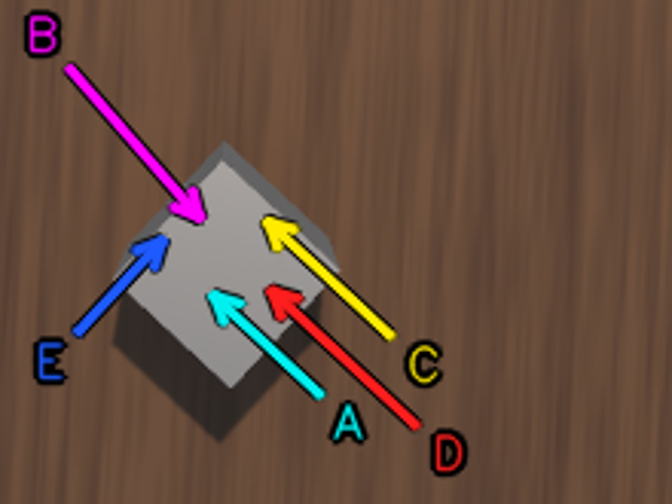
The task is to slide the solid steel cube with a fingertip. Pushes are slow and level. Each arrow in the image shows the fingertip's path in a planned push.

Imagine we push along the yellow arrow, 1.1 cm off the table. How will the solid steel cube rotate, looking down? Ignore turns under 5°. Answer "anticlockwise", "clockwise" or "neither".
anticlockwise
